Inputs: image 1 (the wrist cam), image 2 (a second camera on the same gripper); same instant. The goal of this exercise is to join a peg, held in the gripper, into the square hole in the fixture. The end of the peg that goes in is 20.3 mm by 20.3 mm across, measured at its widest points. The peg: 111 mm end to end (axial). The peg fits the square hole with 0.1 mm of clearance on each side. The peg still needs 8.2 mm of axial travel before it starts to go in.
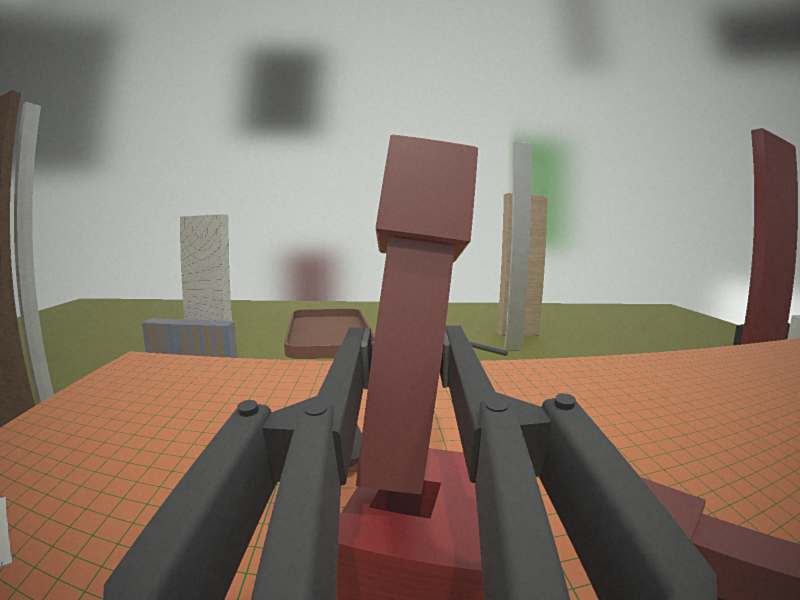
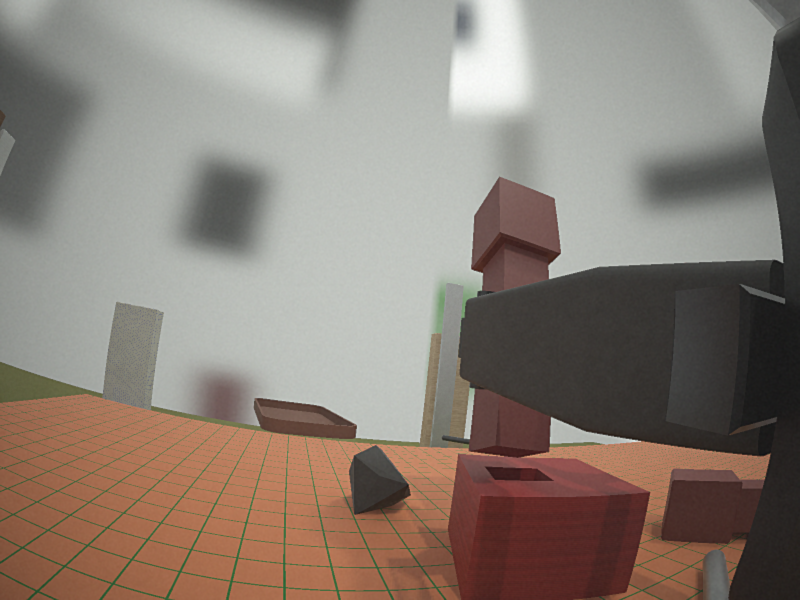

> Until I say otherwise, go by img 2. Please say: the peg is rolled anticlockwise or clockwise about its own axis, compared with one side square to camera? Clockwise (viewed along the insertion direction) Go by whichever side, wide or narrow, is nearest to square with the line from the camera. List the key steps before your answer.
Across its leading end, its midline runs from (480, 448) to (532, 455)
Square to the camera, that would run from (477, 450) to (537, 453)
So it's rolled about 29° anticlockwise
=> Anticlockwise

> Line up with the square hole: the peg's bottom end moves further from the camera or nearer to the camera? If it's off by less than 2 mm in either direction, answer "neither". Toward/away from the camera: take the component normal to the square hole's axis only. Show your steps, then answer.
Img 2: leading end at (507, 452), square hole at (517, 473)
Img 1: leading end at (388, 479), square hole at (406, 495)
Let g be the gap along the axis, d the offset away from img 2's camera, and s the offset to the right in img 2
s ≈ -4.4 mm
In img 2 it looks 7.0 mm out along the axis: 0.98 g + 0.21 d = 7.0
In img 1 it looks -6.1 mm across the axis (right is positive): 0.47 d + 0.88 s = -6.1
Solving: g = 8.2 mm, d = -4.7 mm
=> Further

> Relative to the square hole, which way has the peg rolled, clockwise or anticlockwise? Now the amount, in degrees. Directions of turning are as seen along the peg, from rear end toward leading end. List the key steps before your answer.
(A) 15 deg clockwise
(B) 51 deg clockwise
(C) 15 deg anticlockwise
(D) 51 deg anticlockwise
Across its leading end, its midline runs from (480, 448) to (532, 455)
Matched to the square hole, that would run from (478, 449) to (536, 454)
So it's rolled about 15° anticlockwise
=> C

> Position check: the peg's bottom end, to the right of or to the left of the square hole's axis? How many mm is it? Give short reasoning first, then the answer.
Leading end at (507, 452), square hole at (517, 473)
Gap along the axis ≈ 8.2 mm
Pushed straight in, it lands at (504, 475)
Its miss has a component of 12.7 px to the left
Scale that way ≈ 2.88 px/mm
Offset = 12.7 / 2.88 = 4.4 mm
=> 4.4 mm left

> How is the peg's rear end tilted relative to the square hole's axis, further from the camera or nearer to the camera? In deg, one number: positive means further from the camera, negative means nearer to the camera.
17

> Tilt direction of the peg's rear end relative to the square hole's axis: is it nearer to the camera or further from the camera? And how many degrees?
17 deg further

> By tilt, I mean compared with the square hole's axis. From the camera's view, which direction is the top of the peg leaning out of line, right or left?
Left

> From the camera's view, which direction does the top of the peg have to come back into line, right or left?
Right

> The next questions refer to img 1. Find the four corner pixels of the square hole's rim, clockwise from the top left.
(386, 473), (441, 482), (430, 518), (368, 507)

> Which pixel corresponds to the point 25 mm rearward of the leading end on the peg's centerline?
(398, 407)

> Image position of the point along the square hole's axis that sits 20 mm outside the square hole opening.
(408, 447)

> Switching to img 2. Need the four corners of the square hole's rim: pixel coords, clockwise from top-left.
(484, 466), (536, 468), (554, 481), (494, 479)

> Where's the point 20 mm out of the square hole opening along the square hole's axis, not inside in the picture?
(524, 418)

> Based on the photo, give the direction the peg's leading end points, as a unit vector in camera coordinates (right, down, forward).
[-0.16, 0.86, -0.48]

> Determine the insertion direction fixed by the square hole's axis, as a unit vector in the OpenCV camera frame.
[-0.11, 0.97, -0.20]

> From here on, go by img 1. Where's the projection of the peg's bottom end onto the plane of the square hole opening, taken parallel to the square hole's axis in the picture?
(388, 498)
